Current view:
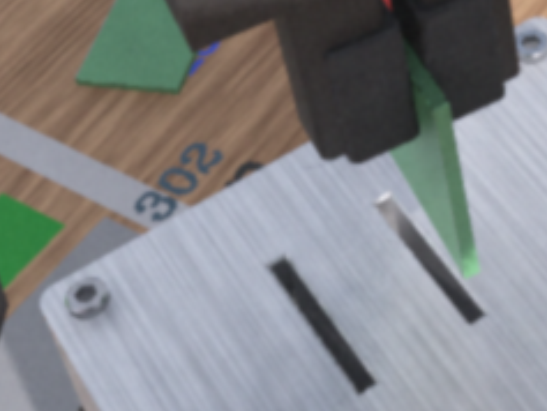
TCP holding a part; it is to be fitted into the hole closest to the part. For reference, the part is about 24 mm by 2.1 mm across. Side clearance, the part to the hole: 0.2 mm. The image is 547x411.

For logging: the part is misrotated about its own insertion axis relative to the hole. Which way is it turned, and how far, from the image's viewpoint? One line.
clockwise 6.9 degrees
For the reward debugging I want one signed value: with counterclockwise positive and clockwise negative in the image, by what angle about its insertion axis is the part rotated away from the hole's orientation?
-6.9°
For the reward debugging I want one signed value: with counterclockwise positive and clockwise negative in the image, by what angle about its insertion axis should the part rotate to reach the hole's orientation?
6.9°
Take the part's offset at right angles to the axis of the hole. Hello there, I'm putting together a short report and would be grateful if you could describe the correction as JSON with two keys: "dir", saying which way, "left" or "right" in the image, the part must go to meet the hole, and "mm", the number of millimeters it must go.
{"dir": "left", "mm": 2}
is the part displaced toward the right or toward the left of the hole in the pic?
toward the right
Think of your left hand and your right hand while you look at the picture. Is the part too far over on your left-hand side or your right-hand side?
It's too far over on the right-hand side.
